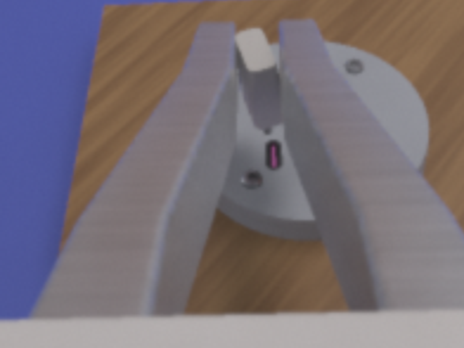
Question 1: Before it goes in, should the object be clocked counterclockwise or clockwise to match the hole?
clockwise
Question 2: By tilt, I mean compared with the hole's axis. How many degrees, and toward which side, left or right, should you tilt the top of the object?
3 degrees, right
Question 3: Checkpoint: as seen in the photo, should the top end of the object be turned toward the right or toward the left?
right
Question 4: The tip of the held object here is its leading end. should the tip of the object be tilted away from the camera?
no
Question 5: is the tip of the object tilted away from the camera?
yes
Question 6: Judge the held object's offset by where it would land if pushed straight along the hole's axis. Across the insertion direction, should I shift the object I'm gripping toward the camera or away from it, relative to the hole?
I should shift it toward the camera.
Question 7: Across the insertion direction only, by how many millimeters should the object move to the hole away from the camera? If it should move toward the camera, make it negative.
-2.9 mm
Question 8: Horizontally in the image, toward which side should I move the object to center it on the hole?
The right.
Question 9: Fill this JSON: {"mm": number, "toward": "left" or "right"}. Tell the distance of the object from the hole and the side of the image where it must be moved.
{"mm": 1.9, "toward": "right"}
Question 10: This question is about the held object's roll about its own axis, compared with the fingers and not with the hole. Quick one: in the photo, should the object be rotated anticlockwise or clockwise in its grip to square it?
It should be rotated clockwise in its grip.
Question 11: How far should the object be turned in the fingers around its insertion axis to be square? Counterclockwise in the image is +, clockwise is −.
-16°
